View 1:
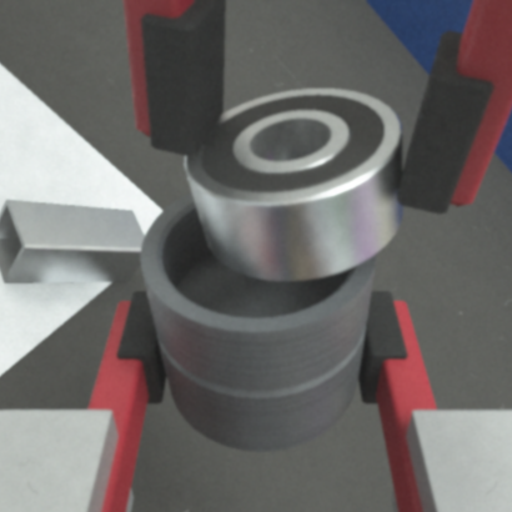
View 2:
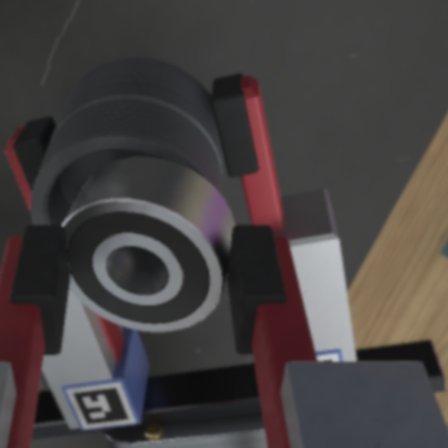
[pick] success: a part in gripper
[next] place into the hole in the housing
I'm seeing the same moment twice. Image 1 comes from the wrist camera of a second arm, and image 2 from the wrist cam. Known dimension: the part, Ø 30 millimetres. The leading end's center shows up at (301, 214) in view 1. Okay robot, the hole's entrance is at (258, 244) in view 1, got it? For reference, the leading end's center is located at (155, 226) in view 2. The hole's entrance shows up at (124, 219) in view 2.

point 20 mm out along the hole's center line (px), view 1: (253, 128)
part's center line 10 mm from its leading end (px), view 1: (292, 155)
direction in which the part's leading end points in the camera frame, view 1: [0.17, 0.69, 0.70]
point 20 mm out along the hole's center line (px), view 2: (110, 290)
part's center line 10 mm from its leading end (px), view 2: (141, 261)
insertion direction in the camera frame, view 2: [0.09, -0.66, 0.74]
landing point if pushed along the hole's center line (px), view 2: (157, 210)
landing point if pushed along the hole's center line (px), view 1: (301, 239)
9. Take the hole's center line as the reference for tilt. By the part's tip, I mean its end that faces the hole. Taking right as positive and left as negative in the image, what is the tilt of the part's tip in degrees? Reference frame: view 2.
9°
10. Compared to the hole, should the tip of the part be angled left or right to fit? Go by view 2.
Left.
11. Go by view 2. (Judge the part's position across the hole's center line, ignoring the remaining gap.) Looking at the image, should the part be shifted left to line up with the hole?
Yes
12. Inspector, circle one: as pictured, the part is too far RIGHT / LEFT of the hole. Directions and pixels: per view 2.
Right
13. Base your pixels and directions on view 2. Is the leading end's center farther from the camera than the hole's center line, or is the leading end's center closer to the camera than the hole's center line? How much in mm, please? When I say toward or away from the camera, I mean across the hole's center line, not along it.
closer, 3.6 mm
